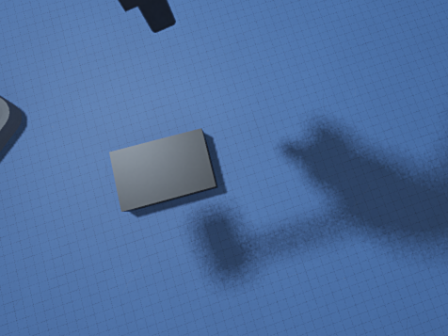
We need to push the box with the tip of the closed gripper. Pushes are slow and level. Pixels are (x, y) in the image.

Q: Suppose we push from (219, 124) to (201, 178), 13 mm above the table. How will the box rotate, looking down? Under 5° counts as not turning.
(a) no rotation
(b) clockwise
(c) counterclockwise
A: b
